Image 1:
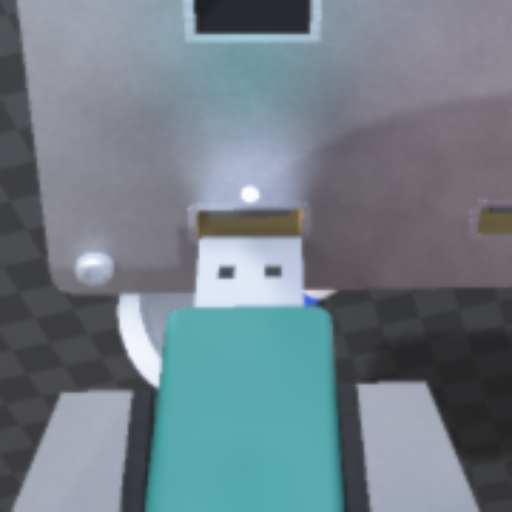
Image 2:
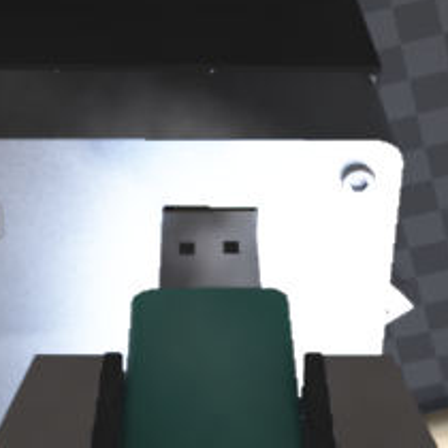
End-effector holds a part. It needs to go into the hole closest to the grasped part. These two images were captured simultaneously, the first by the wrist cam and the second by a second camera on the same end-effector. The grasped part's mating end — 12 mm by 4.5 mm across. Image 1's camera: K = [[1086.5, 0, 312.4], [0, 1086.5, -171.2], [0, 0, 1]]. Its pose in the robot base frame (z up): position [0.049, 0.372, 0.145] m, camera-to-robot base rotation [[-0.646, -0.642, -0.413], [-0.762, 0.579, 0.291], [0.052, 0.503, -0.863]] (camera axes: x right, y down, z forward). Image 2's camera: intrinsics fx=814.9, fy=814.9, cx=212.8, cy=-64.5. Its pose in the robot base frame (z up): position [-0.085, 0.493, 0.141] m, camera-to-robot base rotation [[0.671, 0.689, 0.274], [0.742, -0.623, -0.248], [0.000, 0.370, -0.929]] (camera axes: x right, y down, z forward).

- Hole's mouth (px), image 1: (249, 223)
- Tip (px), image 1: (250, 251)
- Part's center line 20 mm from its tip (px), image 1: (247, 393)
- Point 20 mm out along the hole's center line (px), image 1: (249, 380)
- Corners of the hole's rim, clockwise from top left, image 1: (196, 209), (302, 208), (301, 237), (197, 239)
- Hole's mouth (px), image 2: (209, 220)
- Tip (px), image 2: (208, 222)
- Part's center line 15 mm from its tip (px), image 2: (210, 331)
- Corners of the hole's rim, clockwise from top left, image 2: (161, 204), (258, 205), (257, 236), (161, 235)
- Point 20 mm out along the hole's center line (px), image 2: (209, 349)
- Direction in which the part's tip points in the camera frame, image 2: [-0.02, -0.51, 0.86]
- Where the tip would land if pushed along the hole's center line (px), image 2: (208, 209)
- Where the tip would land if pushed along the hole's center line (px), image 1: (250, 234)
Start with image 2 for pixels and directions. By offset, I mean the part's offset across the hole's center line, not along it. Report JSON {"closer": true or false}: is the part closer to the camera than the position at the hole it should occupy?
{"closer": true}
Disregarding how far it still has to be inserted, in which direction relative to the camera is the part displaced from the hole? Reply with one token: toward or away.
toward
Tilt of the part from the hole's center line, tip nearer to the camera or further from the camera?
Nearer
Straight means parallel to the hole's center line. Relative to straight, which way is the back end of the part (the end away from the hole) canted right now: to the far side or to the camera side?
Far side
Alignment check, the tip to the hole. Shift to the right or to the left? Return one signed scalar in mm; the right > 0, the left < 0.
+0.2
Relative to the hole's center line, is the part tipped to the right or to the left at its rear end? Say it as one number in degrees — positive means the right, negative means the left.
+1
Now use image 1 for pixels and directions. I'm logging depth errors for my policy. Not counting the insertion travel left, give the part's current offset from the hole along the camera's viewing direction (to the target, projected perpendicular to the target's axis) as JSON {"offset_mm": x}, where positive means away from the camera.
{"offset_mm": 1.9}
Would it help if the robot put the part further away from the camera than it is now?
No
